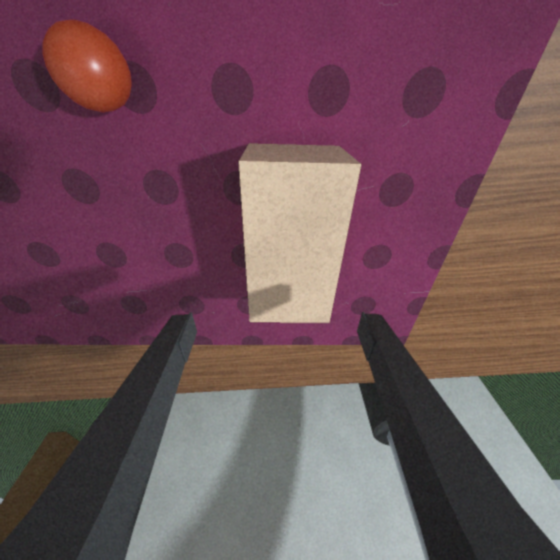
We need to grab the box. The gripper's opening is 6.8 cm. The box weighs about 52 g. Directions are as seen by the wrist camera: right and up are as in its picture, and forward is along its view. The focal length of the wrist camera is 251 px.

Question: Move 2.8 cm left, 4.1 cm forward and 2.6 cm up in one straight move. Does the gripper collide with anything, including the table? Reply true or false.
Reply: true

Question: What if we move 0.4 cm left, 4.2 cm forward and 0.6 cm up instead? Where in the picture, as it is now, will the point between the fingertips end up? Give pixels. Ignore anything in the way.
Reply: [270, 299]

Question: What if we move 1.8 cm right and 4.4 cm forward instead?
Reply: [308, 309]

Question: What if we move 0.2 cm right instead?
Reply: [281, 322]

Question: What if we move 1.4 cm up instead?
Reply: [277, 288]

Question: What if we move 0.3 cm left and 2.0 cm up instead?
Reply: [270, 273]

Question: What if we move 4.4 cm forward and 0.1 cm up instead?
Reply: [278, 308]

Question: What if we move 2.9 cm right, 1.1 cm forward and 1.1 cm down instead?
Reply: [340, 342]
